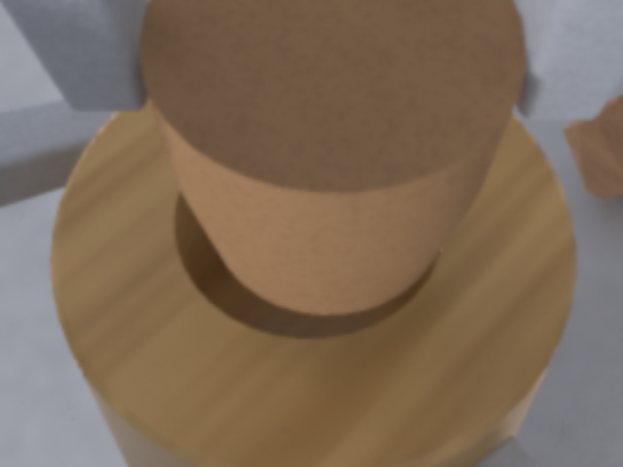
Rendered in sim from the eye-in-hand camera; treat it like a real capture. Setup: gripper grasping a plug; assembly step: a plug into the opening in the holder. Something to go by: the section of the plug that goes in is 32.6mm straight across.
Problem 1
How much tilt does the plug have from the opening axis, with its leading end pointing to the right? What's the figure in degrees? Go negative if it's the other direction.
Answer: -1

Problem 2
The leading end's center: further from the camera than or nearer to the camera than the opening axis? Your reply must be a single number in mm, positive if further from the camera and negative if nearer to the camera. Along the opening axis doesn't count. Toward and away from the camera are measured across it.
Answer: -4.0

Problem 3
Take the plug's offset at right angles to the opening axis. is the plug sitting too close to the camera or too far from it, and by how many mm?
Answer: too close to the camera, 4.0 mm

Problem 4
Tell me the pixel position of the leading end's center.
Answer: [327, 208]

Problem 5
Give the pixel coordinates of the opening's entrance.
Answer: [309, 213]

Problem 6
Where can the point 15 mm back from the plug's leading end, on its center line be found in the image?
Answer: [329, 127]

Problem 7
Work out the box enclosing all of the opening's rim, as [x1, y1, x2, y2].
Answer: [174, 109, 445, 338]

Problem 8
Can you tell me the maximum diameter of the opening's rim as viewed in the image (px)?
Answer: 271

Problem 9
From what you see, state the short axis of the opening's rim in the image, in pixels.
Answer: 228

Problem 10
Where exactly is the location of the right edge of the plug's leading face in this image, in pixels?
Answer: [443, 209]

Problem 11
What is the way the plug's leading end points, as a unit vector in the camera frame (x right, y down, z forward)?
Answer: [-0.01, 0.60, 0.80]

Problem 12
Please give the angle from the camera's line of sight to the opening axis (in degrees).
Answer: 33

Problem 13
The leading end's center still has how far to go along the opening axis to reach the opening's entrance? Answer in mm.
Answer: 7.3 mm

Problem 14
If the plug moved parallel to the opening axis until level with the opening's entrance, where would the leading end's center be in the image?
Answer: [326, 241]
